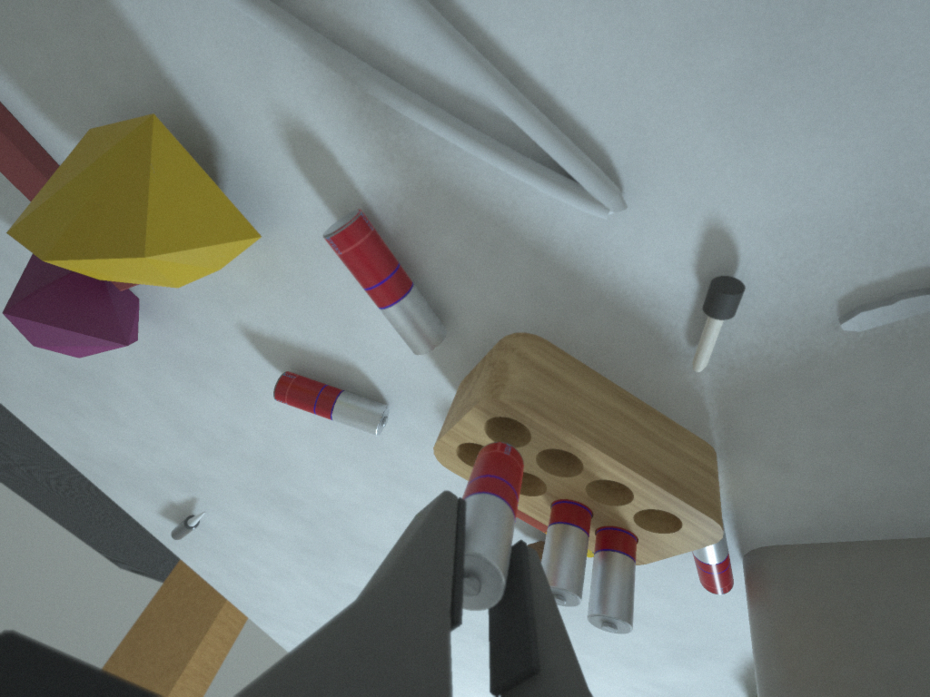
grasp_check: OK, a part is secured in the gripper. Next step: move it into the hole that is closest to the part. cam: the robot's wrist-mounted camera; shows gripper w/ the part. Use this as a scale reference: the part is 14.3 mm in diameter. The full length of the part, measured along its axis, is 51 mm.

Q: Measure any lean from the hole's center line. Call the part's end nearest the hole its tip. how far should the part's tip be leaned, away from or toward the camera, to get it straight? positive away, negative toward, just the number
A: -28.9°
